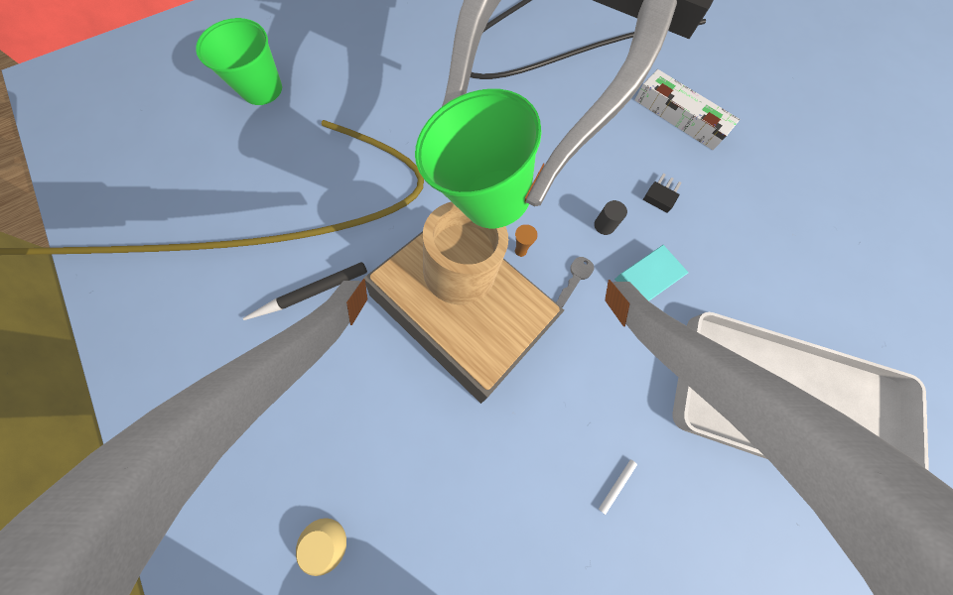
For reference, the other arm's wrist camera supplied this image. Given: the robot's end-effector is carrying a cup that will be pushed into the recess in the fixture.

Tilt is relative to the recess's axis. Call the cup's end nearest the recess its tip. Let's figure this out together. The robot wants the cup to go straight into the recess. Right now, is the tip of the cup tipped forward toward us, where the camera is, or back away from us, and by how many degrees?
Back away from us, 8 degrees.
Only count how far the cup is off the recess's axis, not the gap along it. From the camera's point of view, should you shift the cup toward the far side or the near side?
The near side
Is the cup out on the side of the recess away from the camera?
Yes
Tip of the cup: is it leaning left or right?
Right.
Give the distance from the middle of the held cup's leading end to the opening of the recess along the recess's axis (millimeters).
27.4
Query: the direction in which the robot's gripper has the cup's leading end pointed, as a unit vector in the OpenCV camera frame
[0.27, 0.35, 0.90]
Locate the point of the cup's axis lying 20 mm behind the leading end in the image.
[489, 177]
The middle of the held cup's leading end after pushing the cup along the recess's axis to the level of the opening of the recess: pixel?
[489, 224]
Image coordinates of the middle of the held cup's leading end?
[496, 198]
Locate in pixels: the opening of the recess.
[466, 235]
